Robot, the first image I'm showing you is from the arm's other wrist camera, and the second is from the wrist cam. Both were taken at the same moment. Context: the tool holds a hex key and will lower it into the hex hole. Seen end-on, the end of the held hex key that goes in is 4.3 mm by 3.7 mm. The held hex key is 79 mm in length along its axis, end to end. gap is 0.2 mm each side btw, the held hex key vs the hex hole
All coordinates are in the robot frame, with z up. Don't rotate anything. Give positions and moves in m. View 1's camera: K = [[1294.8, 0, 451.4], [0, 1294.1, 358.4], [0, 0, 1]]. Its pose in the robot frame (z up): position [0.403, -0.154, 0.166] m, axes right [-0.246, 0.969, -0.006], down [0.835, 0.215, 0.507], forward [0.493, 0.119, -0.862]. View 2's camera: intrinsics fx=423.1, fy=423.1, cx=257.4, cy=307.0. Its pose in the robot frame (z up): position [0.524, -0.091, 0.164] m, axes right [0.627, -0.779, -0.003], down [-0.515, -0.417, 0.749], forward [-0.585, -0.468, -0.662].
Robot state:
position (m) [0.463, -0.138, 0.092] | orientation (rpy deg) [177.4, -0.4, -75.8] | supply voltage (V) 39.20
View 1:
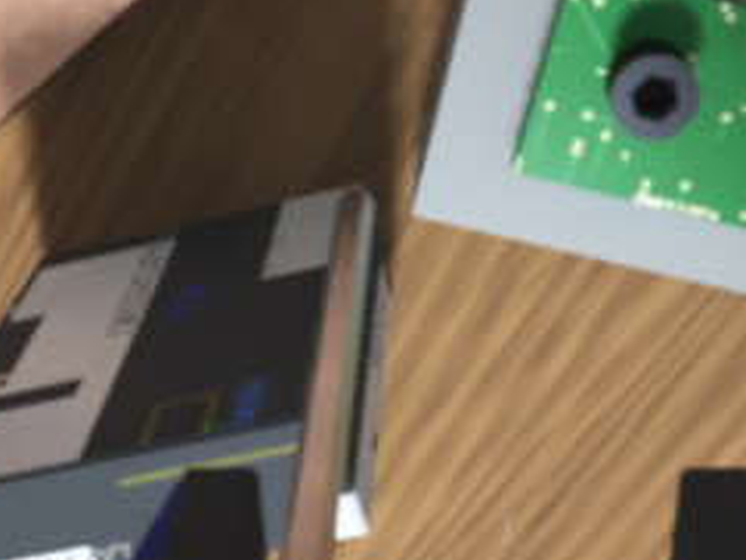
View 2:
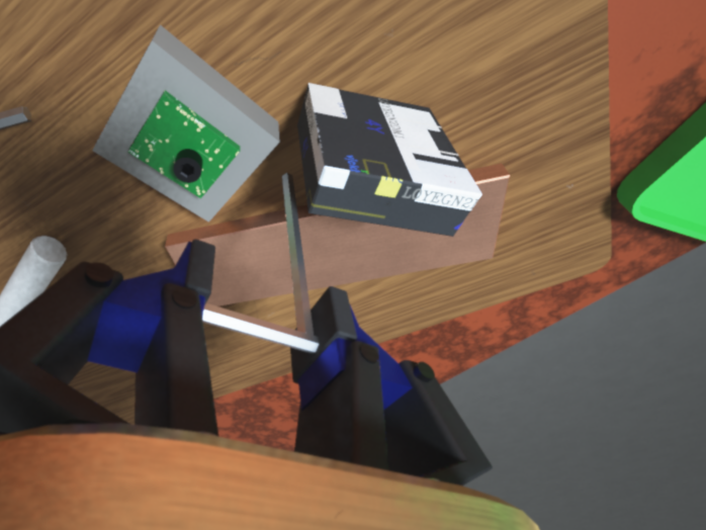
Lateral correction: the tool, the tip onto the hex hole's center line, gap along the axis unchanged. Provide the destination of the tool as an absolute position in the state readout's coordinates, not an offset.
[0.443, -0.108, 0.092]
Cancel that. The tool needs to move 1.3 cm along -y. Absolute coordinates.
[0.463, -0.151, 0.092]
